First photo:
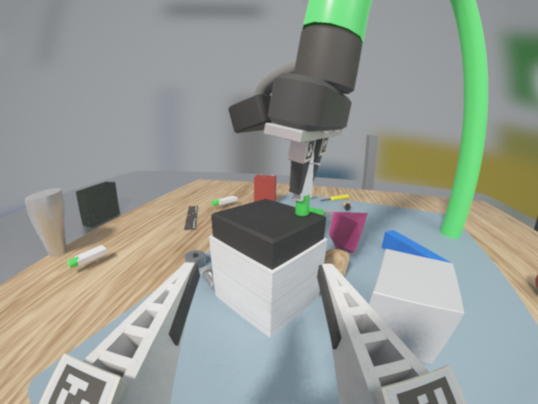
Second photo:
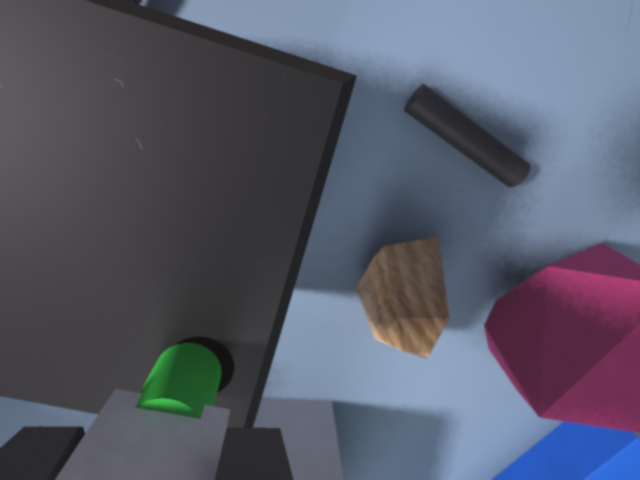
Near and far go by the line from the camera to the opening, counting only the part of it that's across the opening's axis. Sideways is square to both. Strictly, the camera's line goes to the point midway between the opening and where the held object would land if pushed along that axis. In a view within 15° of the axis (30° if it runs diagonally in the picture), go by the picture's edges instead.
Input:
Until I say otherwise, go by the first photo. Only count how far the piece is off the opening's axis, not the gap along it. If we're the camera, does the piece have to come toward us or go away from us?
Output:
away from us
